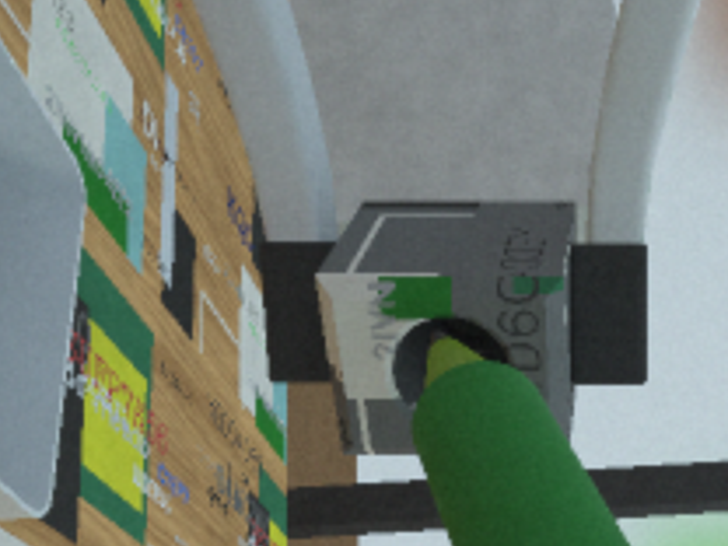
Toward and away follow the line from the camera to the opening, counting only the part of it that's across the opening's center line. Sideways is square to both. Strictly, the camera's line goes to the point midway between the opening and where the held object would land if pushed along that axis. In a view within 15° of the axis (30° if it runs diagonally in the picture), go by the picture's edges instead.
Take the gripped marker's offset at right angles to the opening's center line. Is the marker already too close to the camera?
Yes

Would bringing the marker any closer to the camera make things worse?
Yes

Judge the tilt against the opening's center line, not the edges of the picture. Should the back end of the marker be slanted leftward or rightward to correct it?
It should be slanted leftward.

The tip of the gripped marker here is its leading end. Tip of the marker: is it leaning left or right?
Left.

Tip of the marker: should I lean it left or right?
Right.

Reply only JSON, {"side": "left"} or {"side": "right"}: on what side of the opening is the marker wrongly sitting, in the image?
{"side": "left"}

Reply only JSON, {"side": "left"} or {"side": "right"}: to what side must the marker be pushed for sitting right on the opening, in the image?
{"side": "right"}

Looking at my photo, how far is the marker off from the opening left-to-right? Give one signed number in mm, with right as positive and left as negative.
-3.5 mm
